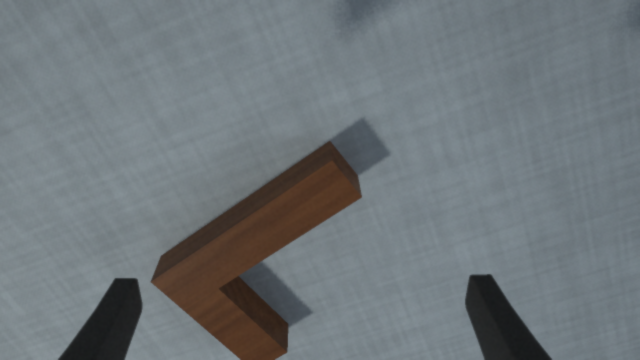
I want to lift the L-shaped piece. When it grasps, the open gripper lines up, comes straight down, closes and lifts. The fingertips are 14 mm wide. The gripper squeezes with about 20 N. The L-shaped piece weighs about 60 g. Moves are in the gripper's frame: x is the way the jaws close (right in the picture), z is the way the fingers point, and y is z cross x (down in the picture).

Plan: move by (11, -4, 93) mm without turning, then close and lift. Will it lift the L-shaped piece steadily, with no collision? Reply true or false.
false
